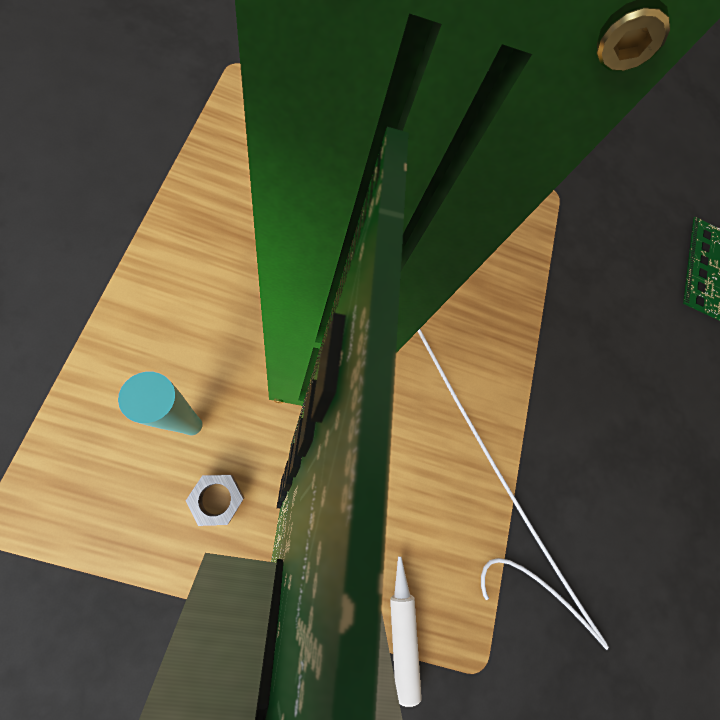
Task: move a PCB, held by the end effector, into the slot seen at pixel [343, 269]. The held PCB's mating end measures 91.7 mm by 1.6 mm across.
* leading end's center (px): (315, 377)
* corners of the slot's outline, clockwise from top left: (405, 24), (437, 35), (325, 343), (315, 341)
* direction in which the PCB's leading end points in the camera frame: [0.09, -0.89, 0.45]
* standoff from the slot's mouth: 23 mm
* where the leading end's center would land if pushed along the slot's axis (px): (338, 258)
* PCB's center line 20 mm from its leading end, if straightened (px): (292, 501)

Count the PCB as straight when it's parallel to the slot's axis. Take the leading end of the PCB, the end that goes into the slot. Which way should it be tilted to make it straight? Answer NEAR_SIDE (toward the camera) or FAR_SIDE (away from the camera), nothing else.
NEAR_SIDE

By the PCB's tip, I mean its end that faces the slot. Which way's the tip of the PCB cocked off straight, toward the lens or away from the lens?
Away

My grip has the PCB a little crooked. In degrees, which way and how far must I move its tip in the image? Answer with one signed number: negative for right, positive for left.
-2°

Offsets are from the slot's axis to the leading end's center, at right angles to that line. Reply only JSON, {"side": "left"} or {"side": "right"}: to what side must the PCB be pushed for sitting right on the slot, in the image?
{"side": "right"}

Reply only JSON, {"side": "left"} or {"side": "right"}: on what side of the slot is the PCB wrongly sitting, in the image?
{"side": "left"}

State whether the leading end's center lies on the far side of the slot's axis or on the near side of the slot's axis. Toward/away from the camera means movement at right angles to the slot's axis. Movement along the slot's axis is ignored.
near side
